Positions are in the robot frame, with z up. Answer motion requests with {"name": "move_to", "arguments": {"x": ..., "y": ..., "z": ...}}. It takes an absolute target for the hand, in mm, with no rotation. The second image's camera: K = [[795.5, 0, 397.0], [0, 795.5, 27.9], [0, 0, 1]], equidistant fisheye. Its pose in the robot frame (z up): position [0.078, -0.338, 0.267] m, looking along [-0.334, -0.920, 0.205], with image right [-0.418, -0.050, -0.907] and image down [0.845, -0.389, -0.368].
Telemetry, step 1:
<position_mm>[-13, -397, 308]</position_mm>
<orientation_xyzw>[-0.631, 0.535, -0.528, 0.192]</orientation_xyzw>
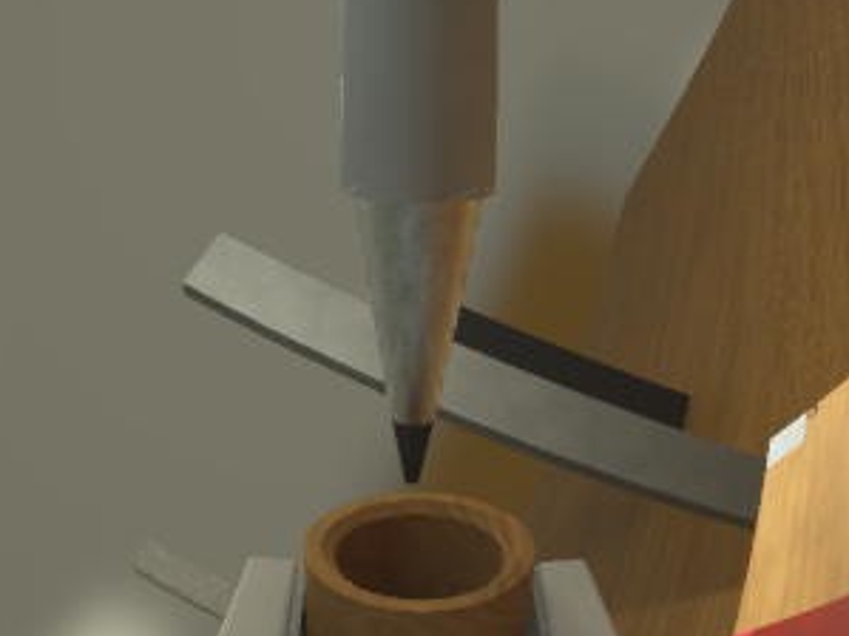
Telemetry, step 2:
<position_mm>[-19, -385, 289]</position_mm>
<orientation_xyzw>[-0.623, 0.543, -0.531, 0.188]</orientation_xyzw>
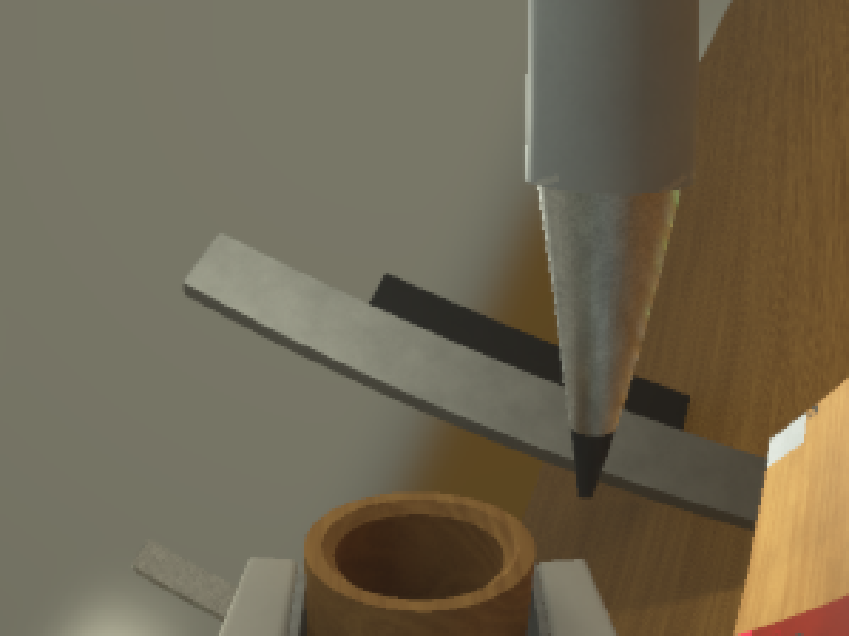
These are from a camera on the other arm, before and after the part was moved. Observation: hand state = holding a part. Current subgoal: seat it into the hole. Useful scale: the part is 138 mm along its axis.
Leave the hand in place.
{"name": "move_to", "arguments": {"x": -19, "y": -385, "z": 289}}
